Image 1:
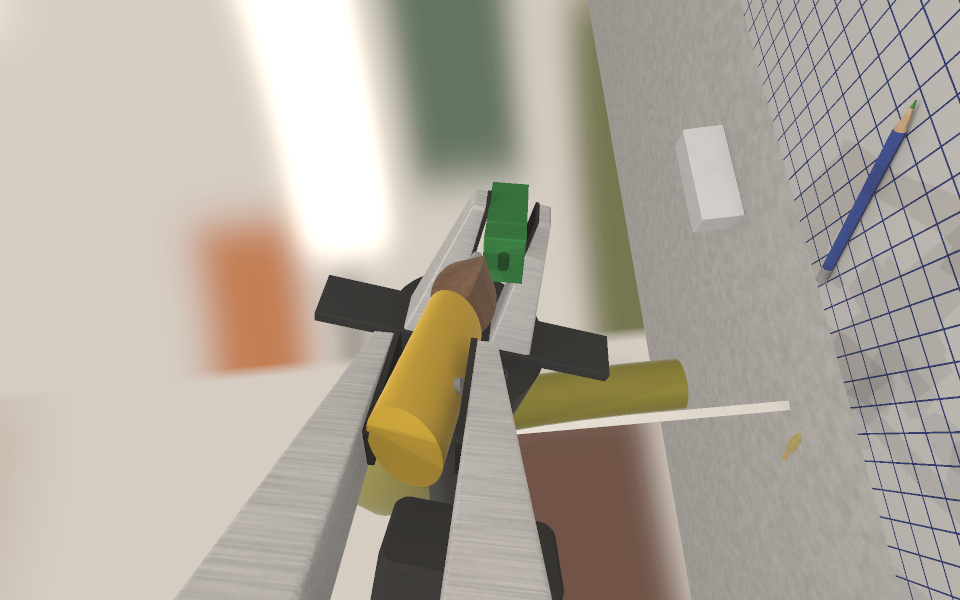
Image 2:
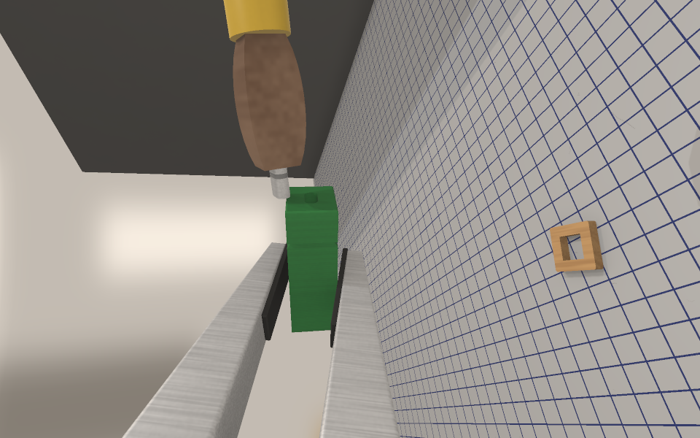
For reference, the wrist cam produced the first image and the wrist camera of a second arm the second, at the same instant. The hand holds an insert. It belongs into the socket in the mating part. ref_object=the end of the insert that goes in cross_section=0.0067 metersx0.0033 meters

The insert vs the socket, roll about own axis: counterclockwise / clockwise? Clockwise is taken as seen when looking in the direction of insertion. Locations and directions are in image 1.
Counterclockwise
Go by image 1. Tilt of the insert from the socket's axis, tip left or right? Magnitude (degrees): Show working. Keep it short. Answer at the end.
Tip at (478, 261)
50 mm back along its center line: (440, 358)
If it were straight, that would be at (458, 386)
The difference has a component of 20.3 px left
At about 4.55 px/mm, that's 20.3 / 4.55 = 4.5 mm
Its back end leans asin(4.5 / 50) = 5° that way, so its tip points right
Answer: Right, 5 degrees
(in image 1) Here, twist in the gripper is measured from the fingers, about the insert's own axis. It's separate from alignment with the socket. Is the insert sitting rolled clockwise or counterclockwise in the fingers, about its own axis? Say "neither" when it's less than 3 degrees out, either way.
Counterclockwise
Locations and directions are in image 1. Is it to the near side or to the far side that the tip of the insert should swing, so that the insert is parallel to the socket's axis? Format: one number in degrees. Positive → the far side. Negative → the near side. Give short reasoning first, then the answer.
Tip at (478, 261)
50 mm back along its center line: (440, 358)
If it were straight, that would be at (458, 386)
The difference has a component of 23.3 px to the near side
At about 3.14 px/mm, that's 23.3 / 3.14 = 7.4 mm
Its back end leans asin(7.4 / 50) = 9° that way, so its tip points to the far side
Answer: -9
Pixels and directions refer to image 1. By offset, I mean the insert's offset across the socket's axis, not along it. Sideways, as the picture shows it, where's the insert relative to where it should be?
Too far left
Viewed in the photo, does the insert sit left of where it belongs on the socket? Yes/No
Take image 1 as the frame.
Yes
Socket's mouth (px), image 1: (503, 261)
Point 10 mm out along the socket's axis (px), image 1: (501, 281)
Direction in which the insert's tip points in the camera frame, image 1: [0.16, -0.48, 0.86]
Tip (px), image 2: (281, 196)
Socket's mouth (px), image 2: (311, 197)
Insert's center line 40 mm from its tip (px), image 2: (257, 15)
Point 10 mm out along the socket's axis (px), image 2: (310, 159)
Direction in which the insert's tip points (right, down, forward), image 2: [0.07, 0.95, 0.32]
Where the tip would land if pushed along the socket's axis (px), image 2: (281, 198)
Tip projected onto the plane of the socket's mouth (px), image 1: (479, 260)
